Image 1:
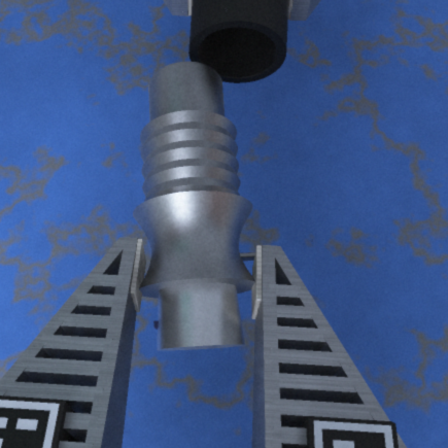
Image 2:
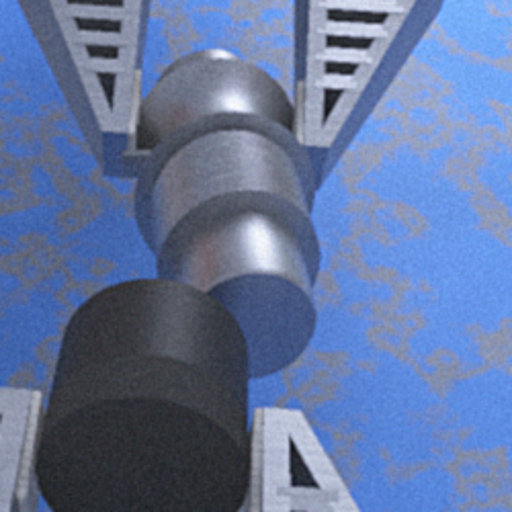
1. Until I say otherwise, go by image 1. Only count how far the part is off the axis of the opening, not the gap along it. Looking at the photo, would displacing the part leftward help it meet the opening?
No

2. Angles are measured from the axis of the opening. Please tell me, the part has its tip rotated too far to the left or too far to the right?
Too far to the left.

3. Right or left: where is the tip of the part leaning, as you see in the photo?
left

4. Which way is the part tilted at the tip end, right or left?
Left
